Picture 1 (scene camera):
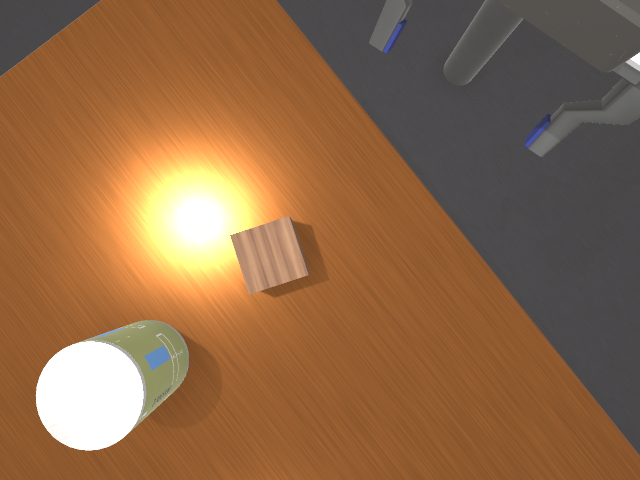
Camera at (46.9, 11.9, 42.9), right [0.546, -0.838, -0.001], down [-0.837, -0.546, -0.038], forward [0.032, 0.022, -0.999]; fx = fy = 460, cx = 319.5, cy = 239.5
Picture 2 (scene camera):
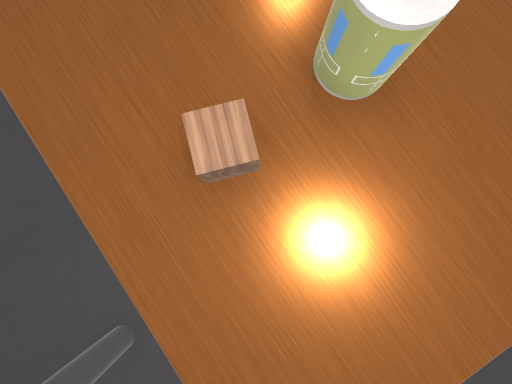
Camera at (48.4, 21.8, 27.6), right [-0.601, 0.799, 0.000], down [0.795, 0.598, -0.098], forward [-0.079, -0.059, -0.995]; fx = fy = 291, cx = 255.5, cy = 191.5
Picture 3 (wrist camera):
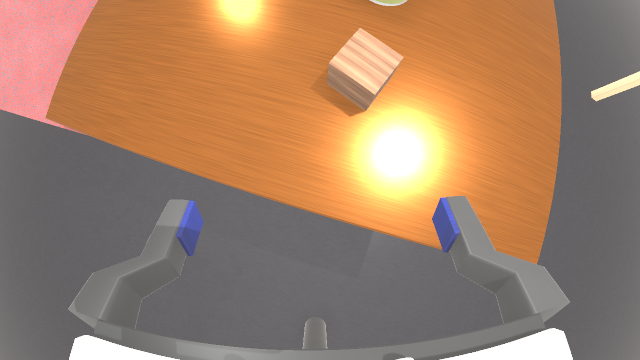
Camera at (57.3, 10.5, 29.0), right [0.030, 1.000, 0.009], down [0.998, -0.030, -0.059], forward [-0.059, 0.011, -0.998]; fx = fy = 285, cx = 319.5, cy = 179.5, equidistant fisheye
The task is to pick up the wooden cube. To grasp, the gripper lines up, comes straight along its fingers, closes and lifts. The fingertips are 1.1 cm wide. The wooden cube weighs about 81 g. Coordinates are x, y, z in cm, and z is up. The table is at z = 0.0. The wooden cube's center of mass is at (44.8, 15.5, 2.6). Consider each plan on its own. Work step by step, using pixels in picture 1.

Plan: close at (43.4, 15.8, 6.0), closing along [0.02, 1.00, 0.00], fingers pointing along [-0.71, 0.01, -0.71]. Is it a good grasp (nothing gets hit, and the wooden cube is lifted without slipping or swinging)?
Open fingertips: (211, 238) and (298, 297)
Their height above the table: 6.0 cm
Way in: clear.
Between the pads: nothing. They close 0.6 cm to the side of it.
Answer: No

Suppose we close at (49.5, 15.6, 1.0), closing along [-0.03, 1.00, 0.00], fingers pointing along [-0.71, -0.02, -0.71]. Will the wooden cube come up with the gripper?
Open fingertips: (262, 187) and (341, 235)
Their height above the table: 1.0 cm
Way in: clear.
Between the pads: nothing. They close 1.1 cm short of it.
Answer: No.

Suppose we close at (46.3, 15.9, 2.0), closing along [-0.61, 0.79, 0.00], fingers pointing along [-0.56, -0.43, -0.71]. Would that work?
Open fingertips: (231, 242) and (326, 234)
Their height above the table: 2.0 cm
Way in: clear.
The fingers overlap it by 2.9 cm from their tips.
Width at the pads: 5.2 cm
Once gripped, the pads press on it head-on.
Weight: about 81 g
Center of mass: (272, 255)
The pads can hold that.
Answer: Yes.
